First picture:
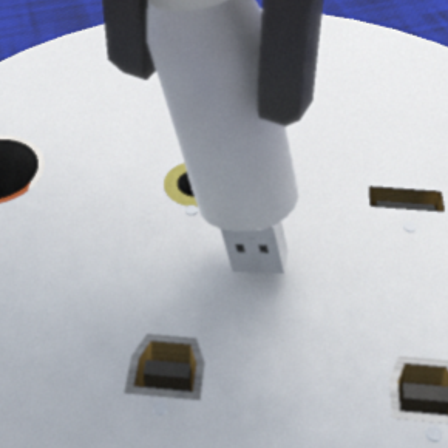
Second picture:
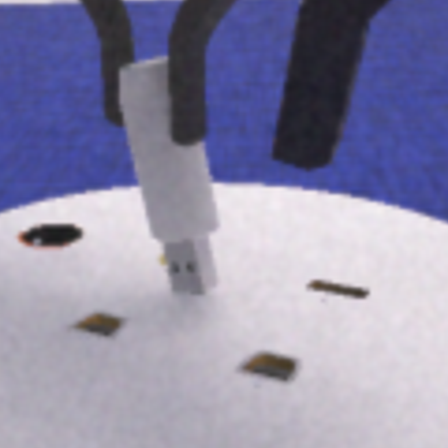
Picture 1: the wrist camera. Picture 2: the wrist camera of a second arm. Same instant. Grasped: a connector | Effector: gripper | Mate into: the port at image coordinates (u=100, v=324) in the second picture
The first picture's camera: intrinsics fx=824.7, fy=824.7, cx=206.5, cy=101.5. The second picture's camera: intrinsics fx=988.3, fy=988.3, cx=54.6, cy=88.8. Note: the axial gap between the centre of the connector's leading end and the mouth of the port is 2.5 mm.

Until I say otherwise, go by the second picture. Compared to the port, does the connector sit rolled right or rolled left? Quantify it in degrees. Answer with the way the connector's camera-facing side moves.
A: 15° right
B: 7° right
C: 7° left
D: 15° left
C
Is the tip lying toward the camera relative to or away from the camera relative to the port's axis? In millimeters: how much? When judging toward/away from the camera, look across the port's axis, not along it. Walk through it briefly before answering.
The second picture: tip at (198, 287), port at (100, 324)
The first picture: tip at (262, 255), port at (166, 365)
Let g be the gap along the axis, d the offset away from the second picture's camera, and s the offset to the right in the second picture
s ≈ 20.1 mm
In the second picture it looks 6.4 mm out along the axis: 0.89 g + 0.45 d - 0.02 s = 6.4
In the first picture it looks 15.2 mm out along the axis: 0.54 g + 0.79 d + 0.27 s = 15.2
Solving: g = 2.1 mm, d = 10.9 mm
Answer: away, 10.9 mm
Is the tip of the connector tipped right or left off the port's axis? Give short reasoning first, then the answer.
Tip at (198, 287)
30 mm back along its center line: (167, 148)
If it were straight, that would be at (194, 149)
The difference has a component of 26.3 px left
At about 4.97 px/mm, that's 26.3 / 4.97 = 5.3 mm
Its tail end leans asin(5.3 / 30) = 10° that way, so its tip points right
Answer: right
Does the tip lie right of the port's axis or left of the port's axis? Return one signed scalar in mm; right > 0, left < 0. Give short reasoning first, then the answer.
Tip at (198, 287), port at (100, 324)
Gap along the axis ≈ 2.5 mm
Pushed straight in, it lands at (198, 298)
Its miss has a component of 99.0 px right
Scale that way ≈ 4.93 px/mm
Offset = 99.0 / 4.93 = 20.1 mm
Answer: 20.1
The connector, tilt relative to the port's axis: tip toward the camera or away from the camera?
toward
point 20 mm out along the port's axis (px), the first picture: (162, 273)
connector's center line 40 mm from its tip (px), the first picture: (209, 43)
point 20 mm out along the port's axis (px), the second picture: (95, 230)
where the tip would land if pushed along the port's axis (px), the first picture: (261, 265)
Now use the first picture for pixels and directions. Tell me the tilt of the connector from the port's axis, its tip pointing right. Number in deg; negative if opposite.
12
